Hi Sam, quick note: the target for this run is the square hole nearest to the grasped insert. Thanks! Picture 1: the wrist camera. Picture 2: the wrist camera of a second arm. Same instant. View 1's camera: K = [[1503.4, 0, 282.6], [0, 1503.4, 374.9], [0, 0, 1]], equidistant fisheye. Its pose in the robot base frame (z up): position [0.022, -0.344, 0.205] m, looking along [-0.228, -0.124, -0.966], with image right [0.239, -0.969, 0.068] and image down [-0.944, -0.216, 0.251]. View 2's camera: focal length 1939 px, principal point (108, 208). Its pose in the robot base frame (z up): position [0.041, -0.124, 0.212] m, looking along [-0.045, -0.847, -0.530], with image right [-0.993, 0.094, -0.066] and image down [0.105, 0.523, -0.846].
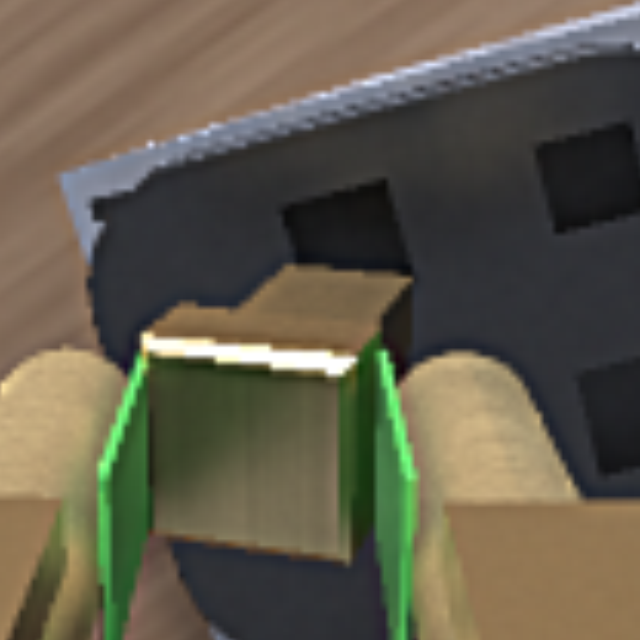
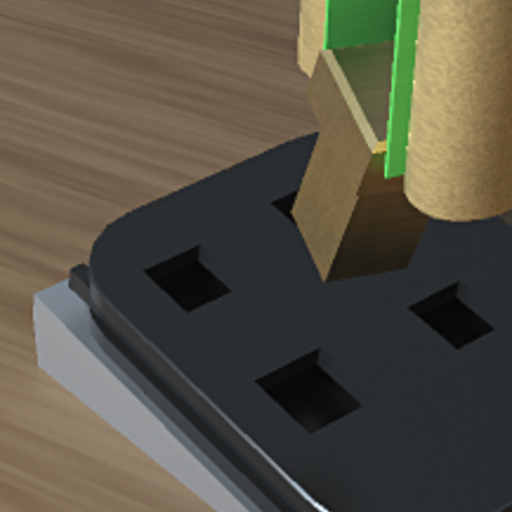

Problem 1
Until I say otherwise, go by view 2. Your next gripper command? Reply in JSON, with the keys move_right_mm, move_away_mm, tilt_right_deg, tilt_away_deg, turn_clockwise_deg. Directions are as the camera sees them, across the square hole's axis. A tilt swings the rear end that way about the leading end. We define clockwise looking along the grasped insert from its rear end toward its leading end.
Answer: {"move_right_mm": -1.4, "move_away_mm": -3.4, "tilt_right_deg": -8, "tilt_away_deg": 9, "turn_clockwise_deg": -17}
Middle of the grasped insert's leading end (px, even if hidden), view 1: (350, 330)
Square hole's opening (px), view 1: (347, 245)
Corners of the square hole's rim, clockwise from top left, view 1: (278, 207), (386, 178), (416, 283), (310, 311)
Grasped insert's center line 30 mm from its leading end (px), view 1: (262, 432)
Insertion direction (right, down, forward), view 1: [0.11, -0.30, 0.95]
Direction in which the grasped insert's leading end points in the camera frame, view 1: [0.30, -0.33, 0.89]
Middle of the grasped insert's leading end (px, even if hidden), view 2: (347, 243)
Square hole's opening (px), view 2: (315, 389)
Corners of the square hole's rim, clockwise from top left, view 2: (253, 381), (319, 347), (376, 398), (310, 434)
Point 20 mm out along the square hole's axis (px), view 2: (329, 299)
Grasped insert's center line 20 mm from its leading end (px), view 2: (381, 158)
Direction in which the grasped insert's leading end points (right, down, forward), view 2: [-0.15, 0.63, 0.76]
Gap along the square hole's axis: 29 mm
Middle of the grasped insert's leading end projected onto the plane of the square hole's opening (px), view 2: (325, 376)
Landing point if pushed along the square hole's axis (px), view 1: (364, 268)
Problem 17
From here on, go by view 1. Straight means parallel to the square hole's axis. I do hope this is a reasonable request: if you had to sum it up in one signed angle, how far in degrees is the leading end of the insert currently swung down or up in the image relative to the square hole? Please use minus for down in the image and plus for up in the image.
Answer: +3°
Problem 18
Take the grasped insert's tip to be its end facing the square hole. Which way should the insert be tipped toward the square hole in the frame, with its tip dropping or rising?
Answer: dropping
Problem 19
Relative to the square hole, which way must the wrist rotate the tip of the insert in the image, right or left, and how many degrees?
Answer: Left, 12 degrees
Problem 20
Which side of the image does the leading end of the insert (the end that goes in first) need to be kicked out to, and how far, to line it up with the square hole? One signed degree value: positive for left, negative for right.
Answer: 12°
